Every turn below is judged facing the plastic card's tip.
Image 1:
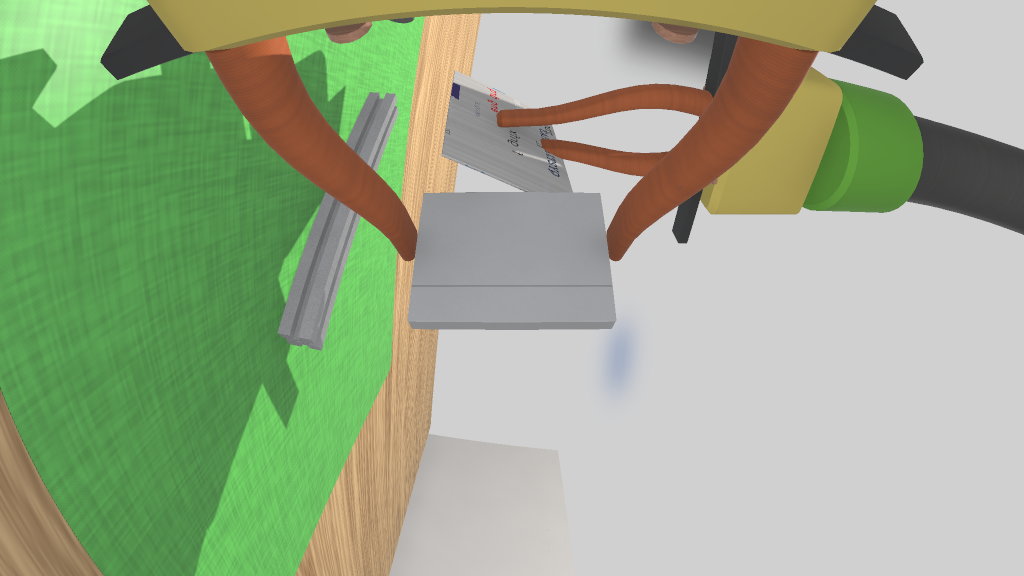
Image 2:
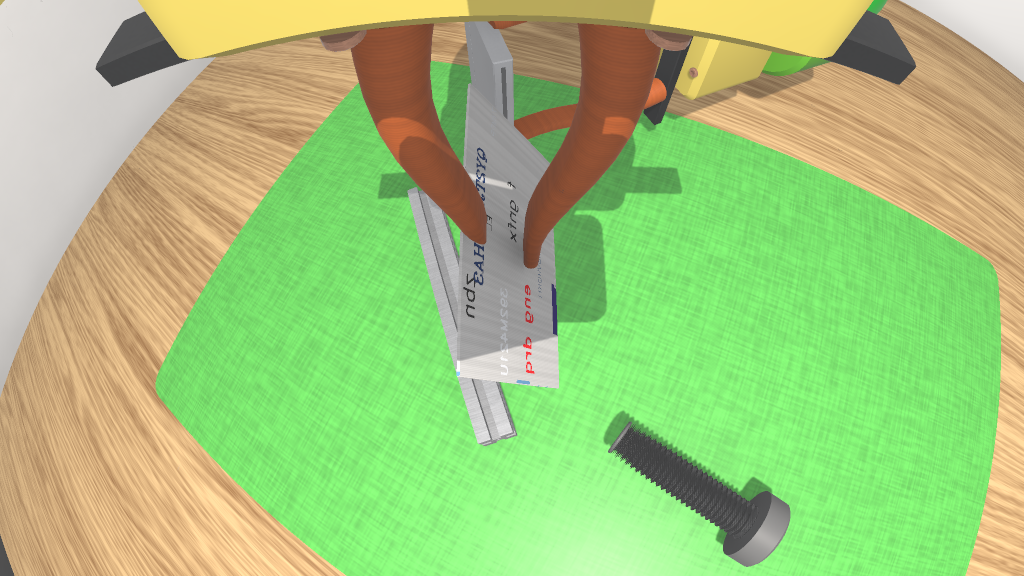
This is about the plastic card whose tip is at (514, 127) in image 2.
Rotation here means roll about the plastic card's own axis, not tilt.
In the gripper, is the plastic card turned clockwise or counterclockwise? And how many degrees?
clockwise, 31°
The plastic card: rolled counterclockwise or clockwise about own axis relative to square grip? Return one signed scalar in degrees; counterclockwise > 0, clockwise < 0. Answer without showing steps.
-31
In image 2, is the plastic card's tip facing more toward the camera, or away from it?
away
